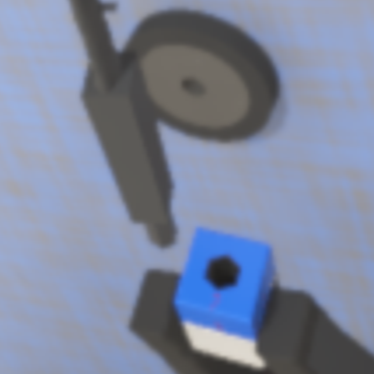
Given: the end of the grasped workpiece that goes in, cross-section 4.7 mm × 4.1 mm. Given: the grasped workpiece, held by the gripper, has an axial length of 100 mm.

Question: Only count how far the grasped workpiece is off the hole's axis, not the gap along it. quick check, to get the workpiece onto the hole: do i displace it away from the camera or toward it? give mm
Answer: toward the camera, 7.3 mm
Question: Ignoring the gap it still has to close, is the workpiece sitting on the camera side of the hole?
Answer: No
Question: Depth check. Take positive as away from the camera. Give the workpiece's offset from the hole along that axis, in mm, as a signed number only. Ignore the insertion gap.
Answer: +7.3
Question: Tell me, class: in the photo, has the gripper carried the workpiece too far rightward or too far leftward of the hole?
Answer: It has carried it too far leftward.
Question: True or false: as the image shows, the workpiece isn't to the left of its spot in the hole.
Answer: False
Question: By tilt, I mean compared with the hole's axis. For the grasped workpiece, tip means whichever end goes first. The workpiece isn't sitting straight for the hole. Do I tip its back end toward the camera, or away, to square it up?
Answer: Toward
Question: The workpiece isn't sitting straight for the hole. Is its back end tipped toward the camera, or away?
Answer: Away
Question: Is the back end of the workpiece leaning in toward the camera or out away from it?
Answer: away
